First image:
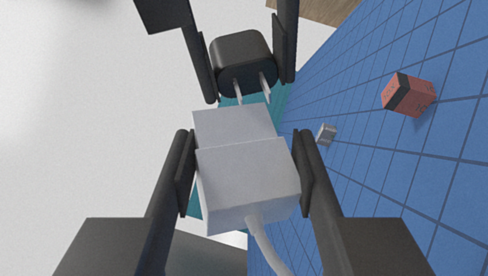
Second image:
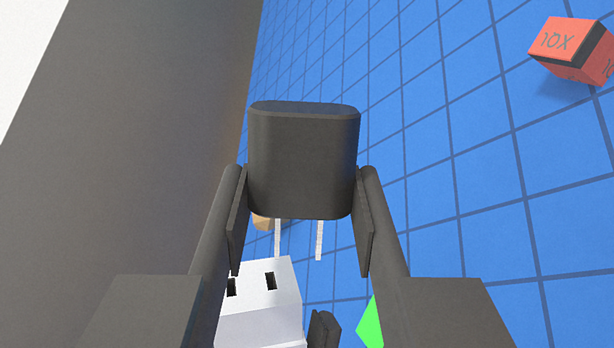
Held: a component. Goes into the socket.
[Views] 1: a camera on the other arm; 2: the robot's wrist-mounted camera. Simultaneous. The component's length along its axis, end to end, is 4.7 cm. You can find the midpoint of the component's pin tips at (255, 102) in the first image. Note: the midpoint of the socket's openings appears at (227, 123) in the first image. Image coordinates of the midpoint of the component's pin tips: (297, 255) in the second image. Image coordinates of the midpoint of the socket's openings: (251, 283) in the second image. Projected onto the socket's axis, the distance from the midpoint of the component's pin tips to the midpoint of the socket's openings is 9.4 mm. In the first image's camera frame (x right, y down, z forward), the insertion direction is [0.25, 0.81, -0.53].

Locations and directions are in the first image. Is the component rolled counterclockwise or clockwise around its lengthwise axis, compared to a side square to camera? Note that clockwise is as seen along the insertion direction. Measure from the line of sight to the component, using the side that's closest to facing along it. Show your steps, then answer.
Across its tip, its midline runs from (240, 105) to (271, 98)
Square to the camera, that would run from (240, 107) to (271, 96)
So it's rolled about 8° counterclockwise
Answer: Counterclockwise
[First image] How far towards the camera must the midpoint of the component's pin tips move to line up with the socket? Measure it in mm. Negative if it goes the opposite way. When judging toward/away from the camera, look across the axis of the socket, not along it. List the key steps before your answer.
The first image: tip at (255, 102), socket at (227, 123)
The second image: tip at (297, 255), socket at (251, 283)
Let g be the gap along the axis, d the offset away from the first image's camera, and s the offset to the right in the first image
s ≈ 14.4 mm
In the first image it looks 5.6 mm out along the axis: 0.81 g - 0.58 d + 0.04 s = 5.6
In the second image it looks 7.0 mm out along the axis: 0.69 g + 0.7 d - 0.18 s = 7.0
Solving: g = 9.4 mm, d = 4.4 mm
Answer: 4.4
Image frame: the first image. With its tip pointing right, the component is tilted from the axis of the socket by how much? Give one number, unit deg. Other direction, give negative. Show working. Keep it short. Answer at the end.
Tip at (255, 102)
30 mm back along its center line: (242, 65)
If it were straight, that would be at (239, 56)
The difference has a component of 1.1 px right
At about 2.0 px/mm, that's 1.1 / 2.0 = 0.6 mm
Its back end leans asin(0.6 / 30) = 1° that way, so its tip points left
Answer: -1
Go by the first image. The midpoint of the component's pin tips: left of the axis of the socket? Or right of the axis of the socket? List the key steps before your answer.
Tip at (255, 102), socket at (227, 123)
Gap along the axis ≈ 9.4 mm
Pushed straight in, it lands at (261, 118)
Its miss has a component of 34.3 px right
Scale that way ≈ 2.39 px/mm
Offset = 34.3 / 2.39 = 14.4 mm
Answer: Right
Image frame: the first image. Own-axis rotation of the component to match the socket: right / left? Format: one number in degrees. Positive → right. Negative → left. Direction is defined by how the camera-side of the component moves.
13
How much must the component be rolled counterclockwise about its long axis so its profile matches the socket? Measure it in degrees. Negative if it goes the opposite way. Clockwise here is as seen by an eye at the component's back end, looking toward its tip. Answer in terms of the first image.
13
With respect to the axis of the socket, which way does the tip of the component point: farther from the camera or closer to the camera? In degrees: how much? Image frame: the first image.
Closer, 11°
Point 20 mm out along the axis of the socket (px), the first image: (217, 88)
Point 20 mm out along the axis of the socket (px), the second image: (247, 235)
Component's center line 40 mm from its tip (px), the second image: (303, 130)
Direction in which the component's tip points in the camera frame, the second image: [-0.05, 0.94, 0.34]
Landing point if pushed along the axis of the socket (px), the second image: (297, 276)
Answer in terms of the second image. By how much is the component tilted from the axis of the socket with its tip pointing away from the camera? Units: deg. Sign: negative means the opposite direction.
-10
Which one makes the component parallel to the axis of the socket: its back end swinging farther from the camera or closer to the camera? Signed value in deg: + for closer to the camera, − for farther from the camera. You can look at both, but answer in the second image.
10
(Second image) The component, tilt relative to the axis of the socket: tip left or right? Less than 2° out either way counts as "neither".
Left
